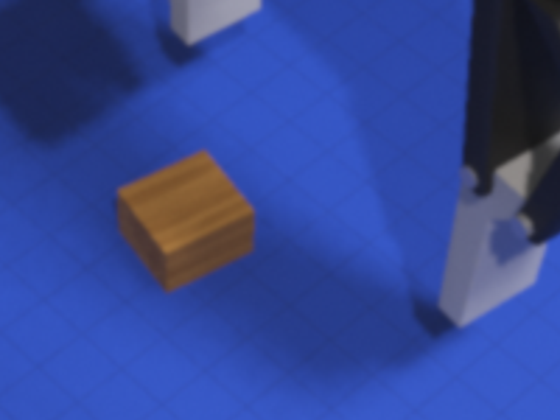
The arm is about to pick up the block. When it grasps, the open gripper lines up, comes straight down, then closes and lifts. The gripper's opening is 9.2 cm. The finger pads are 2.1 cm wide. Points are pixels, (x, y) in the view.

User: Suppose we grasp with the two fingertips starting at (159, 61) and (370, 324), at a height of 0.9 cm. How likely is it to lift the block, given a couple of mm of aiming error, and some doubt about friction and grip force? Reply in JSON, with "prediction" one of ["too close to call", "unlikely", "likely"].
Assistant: {"prediction": "too close to call"}
